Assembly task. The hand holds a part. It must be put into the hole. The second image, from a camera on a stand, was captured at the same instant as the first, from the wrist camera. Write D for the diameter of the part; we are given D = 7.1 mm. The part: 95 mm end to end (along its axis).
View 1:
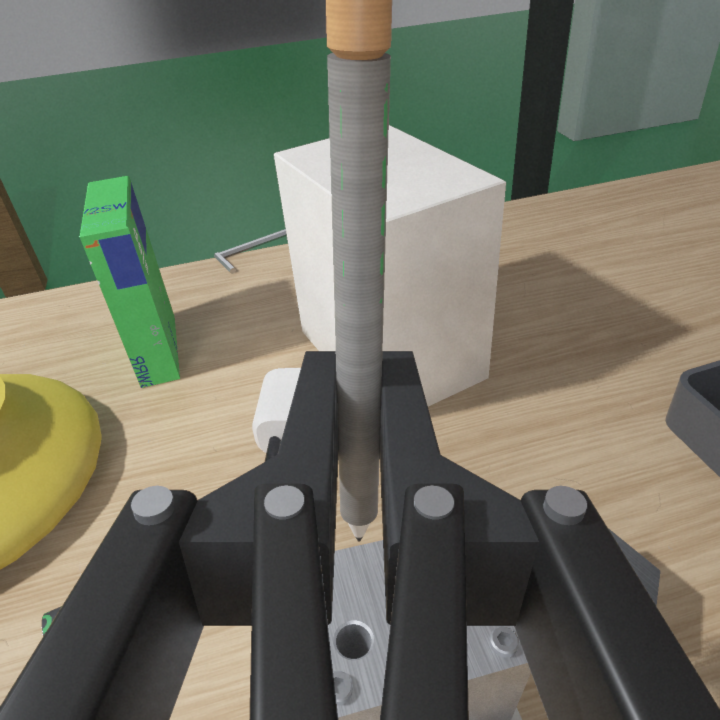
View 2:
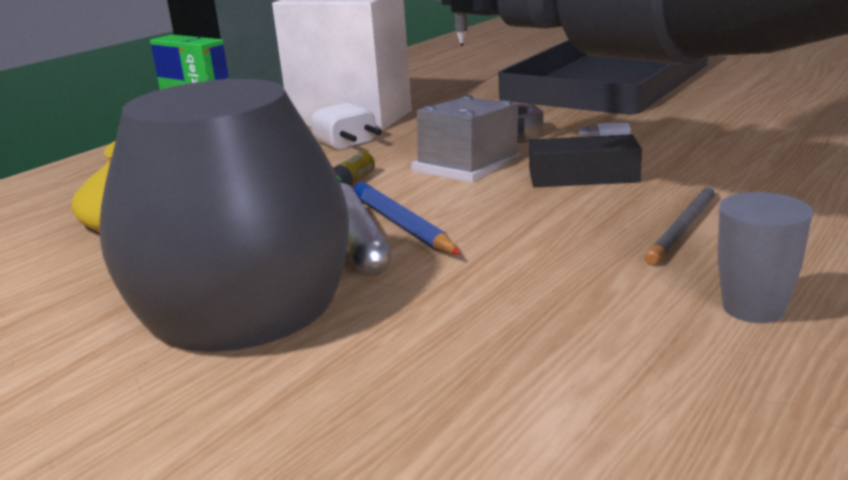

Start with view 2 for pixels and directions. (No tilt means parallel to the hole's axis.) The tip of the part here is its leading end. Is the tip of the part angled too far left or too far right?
Too far right

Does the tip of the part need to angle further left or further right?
Further left

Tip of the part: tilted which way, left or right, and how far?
2° to the right

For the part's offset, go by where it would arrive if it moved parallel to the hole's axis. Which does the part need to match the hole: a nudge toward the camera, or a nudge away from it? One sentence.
It needs a nudge toward the camera.

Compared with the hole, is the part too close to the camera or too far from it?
Too far

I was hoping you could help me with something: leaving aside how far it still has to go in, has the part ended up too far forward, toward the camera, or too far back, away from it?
back
